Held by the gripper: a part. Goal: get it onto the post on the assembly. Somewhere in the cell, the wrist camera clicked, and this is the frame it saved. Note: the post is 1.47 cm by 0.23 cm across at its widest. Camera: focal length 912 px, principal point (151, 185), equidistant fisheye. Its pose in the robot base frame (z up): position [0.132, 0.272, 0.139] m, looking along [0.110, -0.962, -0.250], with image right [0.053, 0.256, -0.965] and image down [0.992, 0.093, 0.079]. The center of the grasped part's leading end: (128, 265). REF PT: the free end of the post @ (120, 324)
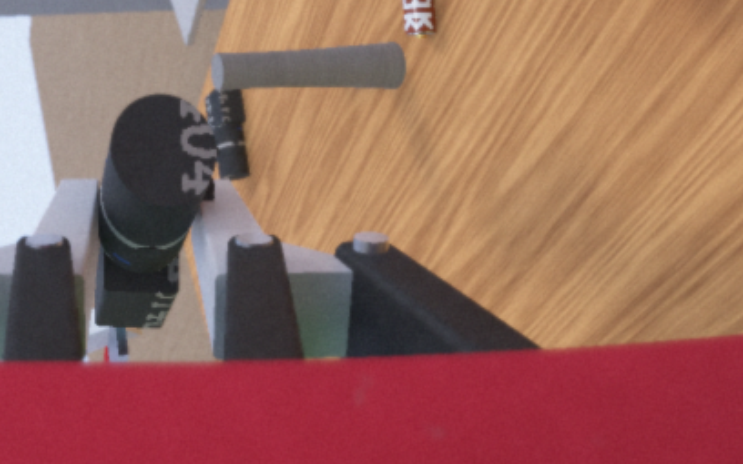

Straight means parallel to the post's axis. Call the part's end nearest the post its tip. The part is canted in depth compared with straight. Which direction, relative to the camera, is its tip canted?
Away from the camera
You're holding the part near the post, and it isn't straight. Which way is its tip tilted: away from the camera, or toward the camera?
away
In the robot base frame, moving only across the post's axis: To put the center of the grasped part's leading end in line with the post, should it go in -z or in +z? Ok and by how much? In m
0.000 m
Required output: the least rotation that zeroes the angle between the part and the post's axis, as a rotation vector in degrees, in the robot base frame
[3, 1, 3]
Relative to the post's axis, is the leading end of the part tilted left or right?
Left
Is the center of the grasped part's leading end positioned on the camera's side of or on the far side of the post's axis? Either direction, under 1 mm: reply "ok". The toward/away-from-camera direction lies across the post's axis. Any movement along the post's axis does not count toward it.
Camera's side
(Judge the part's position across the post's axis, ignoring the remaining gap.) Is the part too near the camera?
Yes
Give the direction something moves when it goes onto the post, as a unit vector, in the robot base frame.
[0.57, -0.81, -0.11]
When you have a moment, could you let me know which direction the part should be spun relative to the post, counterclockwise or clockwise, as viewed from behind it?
Counterclockwise
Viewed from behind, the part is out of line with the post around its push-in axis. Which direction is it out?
Clockwise
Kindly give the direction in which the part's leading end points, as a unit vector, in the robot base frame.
[0.53, -0.85, -0.06]
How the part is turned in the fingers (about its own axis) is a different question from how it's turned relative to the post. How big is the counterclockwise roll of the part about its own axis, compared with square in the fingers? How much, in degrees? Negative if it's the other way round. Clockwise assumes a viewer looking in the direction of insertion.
-0.2
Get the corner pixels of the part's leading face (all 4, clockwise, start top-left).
(96, 203), (161, 206), (162, 329), (94, 326)
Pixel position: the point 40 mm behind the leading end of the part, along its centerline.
(157, 168)
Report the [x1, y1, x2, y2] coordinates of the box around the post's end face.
[112, 294, 128, 355]
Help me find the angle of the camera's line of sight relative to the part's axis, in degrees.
22.2°
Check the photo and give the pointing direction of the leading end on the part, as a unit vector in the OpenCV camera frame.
[-0.13, 0.44, 0.89]
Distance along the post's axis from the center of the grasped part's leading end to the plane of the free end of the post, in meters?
0.038 m
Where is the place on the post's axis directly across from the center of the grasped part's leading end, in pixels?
(128, 255)
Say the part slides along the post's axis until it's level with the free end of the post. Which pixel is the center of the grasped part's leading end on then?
(120, 332)
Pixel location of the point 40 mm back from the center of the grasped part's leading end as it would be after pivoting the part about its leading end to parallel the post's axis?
(142, 157)
